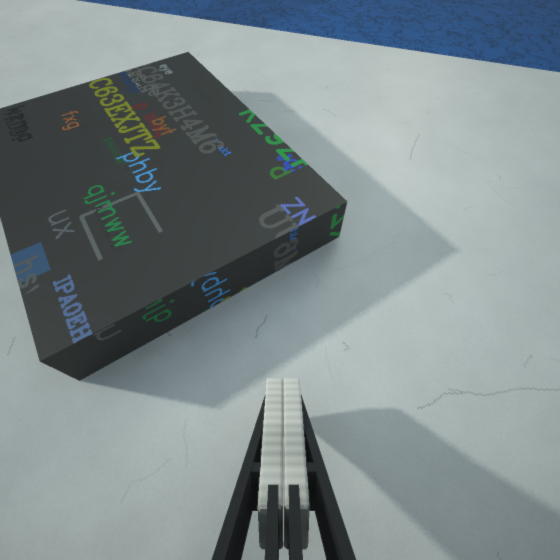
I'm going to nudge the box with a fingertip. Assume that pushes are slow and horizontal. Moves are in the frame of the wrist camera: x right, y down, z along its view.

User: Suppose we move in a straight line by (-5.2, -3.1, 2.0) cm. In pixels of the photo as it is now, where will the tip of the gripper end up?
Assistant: (141, 292)

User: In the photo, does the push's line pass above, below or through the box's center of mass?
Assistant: Below it

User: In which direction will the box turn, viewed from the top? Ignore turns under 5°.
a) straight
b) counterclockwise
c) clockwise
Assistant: c
